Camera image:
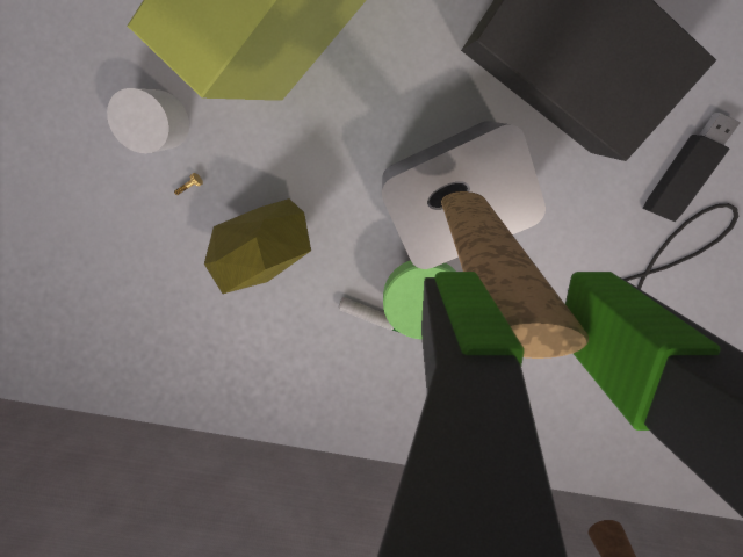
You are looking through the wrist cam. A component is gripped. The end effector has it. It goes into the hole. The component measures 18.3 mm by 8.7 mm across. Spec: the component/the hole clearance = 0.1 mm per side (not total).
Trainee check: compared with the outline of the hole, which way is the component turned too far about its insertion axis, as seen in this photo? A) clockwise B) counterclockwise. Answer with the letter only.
A
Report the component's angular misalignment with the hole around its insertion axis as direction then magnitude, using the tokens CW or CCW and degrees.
CW 25
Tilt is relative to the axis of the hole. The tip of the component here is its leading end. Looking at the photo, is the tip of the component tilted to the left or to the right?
To the right.
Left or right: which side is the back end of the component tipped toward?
Left
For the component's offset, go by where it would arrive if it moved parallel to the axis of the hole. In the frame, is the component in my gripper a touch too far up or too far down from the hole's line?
up
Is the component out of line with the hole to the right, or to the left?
right
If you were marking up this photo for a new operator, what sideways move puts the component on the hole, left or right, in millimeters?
Left, 3.2 mm
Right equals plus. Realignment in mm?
-3.2 mm
